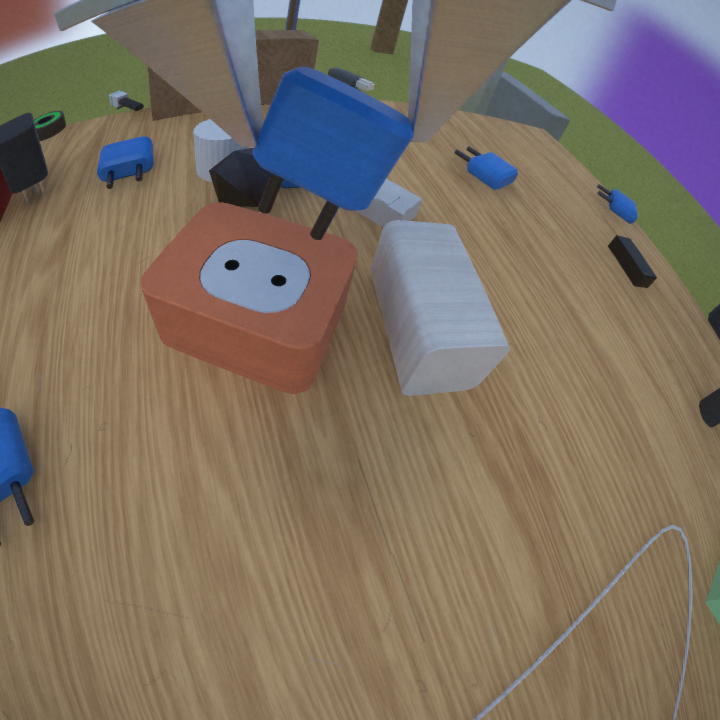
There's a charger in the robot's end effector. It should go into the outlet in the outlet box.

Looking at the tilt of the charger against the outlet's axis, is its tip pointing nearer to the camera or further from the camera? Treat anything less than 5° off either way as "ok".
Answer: ok

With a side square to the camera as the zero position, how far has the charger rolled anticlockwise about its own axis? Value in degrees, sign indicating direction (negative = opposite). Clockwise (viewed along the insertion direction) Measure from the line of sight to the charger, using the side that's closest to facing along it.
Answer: -7
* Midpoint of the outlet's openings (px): x=254, y=272

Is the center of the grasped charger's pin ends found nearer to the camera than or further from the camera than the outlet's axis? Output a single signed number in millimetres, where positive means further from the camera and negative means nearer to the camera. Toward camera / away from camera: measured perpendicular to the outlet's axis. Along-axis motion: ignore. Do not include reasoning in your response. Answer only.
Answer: +0.7

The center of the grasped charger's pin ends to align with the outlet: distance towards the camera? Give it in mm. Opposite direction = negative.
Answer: +0.7
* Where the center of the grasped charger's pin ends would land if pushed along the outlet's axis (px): x=285, y=271
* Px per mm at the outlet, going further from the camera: 2.0
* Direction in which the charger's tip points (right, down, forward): [-0.45, 0.51, 0.73]

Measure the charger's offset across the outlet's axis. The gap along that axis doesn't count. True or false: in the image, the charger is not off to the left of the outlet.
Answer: True

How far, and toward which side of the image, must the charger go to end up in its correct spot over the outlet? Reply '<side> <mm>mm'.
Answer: left 11.2mm
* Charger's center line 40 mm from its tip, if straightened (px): x=302, y=109
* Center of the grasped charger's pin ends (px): x=289, y=223

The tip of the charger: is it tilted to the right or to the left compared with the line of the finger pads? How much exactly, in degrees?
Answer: Left, 26°

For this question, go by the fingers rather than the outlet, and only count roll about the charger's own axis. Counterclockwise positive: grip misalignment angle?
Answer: -13°

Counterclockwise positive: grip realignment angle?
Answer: +13°

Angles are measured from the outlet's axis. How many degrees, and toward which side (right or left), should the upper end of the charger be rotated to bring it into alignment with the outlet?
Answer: 15° to the left

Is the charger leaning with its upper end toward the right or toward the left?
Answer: Its upper end is leaning toward the right.
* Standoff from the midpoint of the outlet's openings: 22.8 mm
